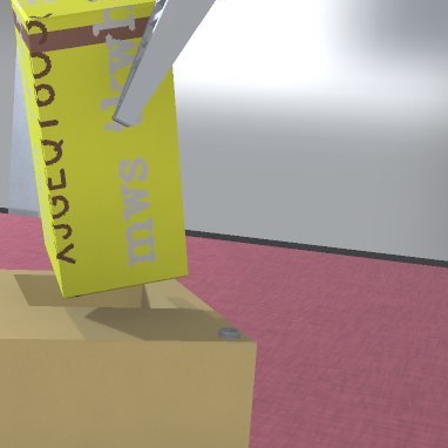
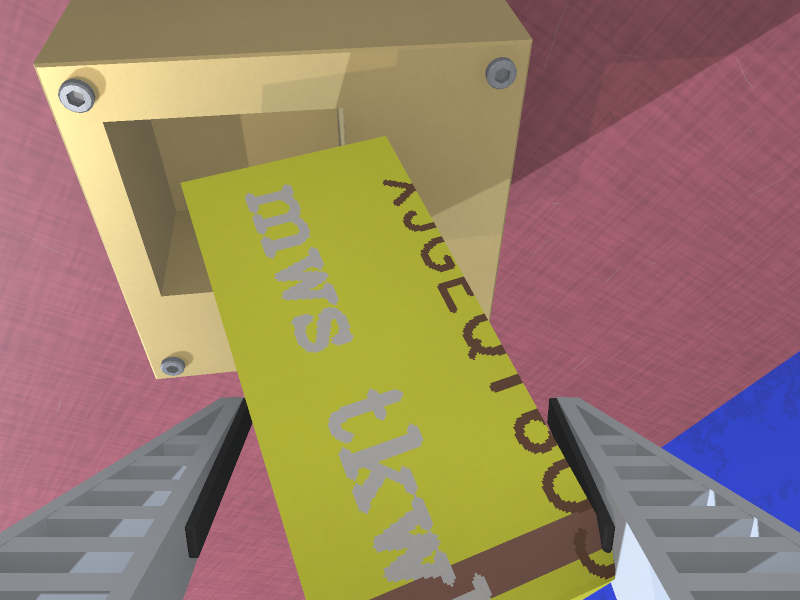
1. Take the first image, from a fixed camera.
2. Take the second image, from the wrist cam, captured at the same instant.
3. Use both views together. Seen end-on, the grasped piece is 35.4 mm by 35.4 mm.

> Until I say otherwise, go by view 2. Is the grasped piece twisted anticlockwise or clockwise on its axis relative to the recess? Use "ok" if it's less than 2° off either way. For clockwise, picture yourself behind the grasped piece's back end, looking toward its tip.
ok
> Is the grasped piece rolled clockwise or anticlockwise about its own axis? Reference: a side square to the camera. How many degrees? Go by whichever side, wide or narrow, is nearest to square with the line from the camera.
10° clockwise
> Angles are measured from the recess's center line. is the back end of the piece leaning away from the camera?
yes
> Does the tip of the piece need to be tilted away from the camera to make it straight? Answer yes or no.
yes
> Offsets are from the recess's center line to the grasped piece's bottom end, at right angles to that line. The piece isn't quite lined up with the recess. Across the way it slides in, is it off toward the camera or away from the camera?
toward
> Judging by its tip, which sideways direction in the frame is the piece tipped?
Left
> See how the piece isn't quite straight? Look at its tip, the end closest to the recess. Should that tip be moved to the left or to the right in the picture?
Right
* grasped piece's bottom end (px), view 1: (113, 261)
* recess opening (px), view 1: (90, 290)
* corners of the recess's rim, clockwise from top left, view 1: (13, 274), (143, 277), (178, 308), (28, 305)
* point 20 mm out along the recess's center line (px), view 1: (94, 225)
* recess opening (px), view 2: (243, 211)
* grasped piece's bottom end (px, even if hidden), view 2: (293, 224)
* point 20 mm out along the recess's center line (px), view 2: (240, 275)
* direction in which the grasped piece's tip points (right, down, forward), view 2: [-0.38, -0.78, 0.50]
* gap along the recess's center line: 11.1 mm
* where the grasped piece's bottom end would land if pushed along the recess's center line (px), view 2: (292, 190)
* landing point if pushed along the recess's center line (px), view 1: (110, 298)
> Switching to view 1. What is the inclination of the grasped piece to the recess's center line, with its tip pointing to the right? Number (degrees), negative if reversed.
9
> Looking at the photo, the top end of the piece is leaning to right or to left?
left
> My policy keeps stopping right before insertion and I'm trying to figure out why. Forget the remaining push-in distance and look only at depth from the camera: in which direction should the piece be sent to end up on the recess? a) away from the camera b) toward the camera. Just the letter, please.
a
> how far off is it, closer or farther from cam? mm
closer, 9.2 mm
